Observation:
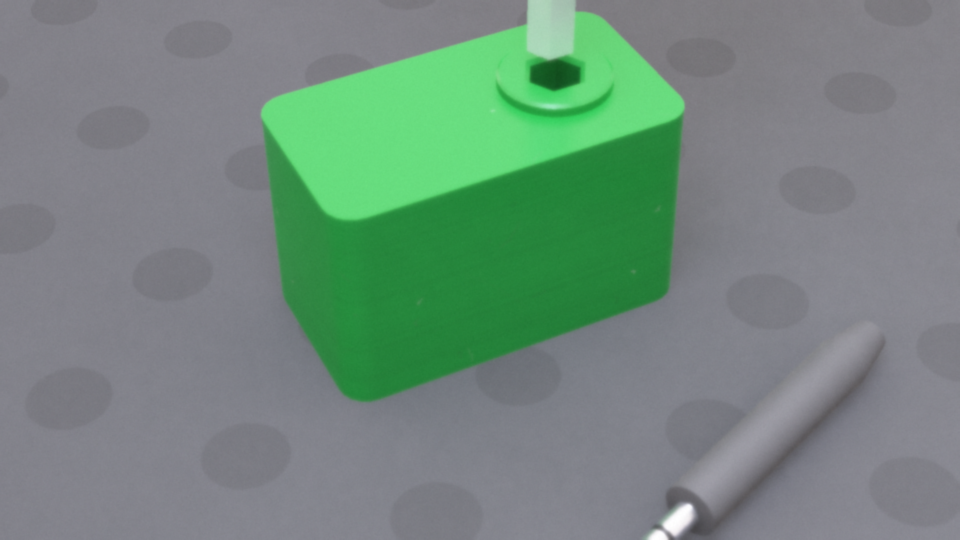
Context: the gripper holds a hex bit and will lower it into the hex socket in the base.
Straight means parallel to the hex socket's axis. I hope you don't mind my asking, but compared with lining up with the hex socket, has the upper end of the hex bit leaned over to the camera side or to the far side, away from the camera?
Camera side
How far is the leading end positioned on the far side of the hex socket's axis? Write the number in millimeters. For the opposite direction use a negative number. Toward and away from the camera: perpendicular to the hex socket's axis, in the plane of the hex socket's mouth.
1
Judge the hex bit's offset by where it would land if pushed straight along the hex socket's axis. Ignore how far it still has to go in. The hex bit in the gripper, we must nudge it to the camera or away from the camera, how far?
To the camera, 1 mm.
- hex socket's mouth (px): [555, 71]
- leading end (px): [550, 46]
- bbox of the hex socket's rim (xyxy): [528, 55, 580, 87]
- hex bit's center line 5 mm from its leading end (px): [551, 15]
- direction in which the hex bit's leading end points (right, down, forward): [0.00, 0.72, 0.69]
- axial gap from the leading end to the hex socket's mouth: 3 mm
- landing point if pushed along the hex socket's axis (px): [550, 65]
